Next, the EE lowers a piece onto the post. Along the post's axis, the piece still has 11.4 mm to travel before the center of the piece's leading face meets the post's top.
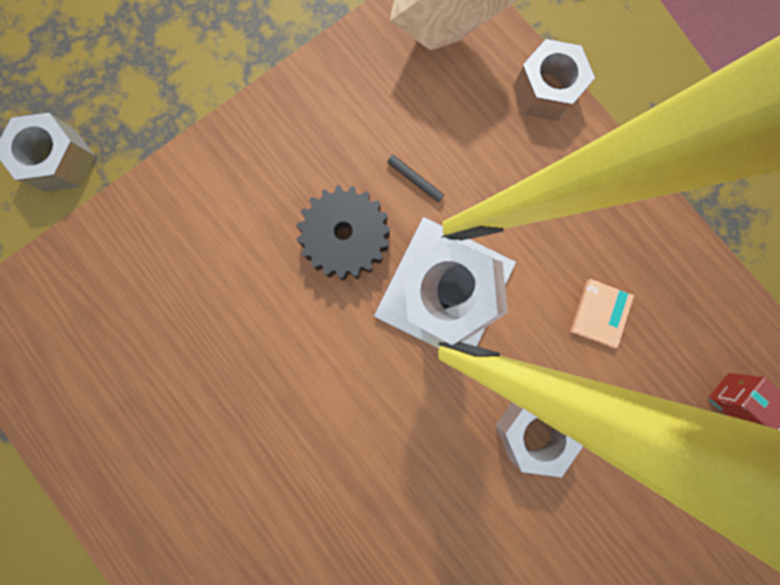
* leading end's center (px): (462,291)
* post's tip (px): (452,281)
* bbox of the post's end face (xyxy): [430, 259, 475, 303]
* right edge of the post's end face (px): (475,281)
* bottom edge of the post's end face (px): (453,303)
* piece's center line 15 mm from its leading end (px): (451,290)
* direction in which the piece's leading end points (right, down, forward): [0.47, 0.01, 0.88]
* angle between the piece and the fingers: 47°
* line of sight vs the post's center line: 13°
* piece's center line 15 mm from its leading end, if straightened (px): (469,287)
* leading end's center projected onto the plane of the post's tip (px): (457,293)
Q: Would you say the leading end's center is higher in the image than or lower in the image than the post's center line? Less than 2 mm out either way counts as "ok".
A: lower
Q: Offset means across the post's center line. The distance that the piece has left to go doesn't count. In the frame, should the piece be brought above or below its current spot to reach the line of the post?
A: Above
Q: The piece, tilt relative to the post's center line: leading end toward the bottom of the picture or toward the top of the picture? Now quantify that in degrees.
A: up, 5°
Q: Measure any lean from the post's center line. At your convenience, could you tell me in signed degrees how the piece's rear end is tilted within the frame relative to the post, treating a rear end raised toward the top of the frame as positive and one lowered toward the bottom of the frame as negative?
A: -5°
